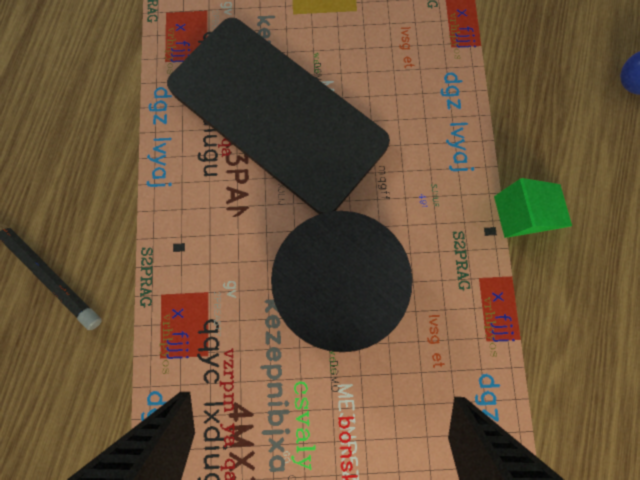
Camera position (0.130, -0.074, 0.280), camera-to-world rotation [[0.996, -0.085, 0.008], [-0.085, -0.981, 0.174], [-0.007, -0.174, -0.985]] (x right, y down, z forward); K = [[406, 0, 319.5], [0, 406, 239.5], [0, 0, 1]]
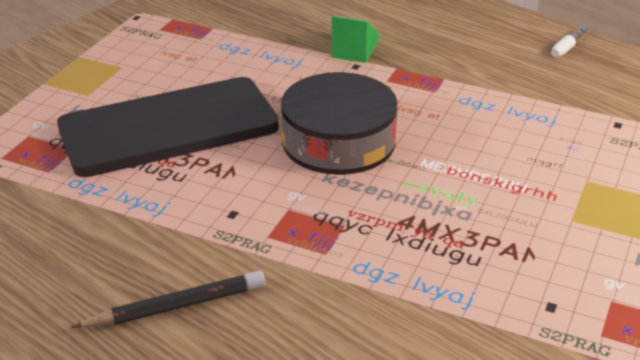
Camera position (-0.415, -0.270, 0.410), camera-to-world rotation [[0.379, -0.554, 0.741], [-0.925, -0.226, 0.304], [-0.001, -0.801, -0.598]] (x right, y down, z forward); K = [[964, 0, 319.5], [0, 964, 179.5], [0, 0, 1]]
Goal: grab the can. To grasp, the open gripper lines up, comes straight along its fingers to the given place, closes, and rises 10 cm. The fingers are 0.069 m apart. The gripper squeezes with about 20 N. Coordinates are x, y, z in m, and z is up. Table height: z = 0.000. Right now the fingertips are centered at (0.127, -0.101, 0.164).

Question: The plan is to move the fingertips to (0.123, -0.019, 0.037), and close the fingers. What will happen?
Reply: A finger hits the can on the way in.

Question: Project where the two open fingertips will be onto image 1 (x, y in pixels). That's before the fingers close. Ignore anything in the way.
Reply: (247, 220) and (360, 222)
